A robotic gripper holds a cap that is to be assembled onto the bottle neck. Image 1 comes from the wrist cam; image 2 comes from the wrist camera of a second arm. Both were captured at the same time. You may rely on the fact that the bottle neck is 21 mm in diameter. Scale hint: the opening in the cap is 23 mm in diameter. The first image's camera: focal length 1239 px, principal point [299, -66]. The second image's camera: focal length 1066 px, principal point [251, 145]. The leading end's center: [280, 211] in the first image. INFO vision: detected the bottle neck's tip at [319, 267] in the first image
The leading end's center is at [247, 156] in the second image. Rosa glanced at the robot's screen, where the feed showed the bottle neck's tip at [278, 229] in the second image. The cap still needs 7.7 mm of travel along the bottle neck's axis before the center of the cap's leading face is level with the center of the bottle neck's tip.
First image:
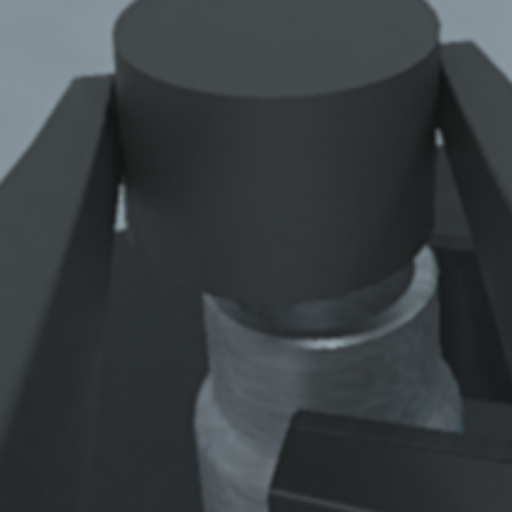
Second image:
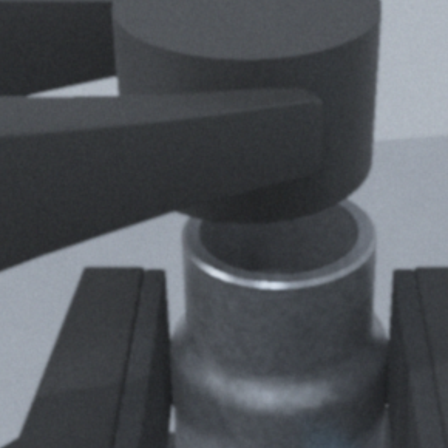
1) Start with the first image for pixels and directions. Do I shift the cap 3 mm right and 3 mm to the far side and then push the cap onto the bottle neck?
Not yet. Tilt the cap's tail end 2.8° left, pivoting on its leading end. Then make that move, and slide it straight on.
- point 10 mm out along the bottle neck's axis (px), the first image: [312, 169]
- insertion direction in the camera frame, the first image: [0.06, 0.94, 0.34]
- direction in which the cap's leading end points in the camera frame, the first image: [0.01, 0.94, 0.33]
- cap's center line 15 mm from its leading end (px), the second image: [247, 25]
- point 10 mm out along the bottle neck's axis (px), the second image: [278, 146]
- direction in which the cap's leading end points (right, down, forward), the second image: [0.00, 0.87, 0.50]
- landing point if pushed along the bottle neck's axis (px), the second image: [248, 218]
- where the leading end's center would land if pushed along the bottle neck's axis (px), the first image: [286, 287]
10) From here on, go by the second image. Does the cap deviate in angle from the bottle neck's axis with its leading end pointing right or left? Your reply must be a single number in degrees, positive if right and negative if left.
-0.8
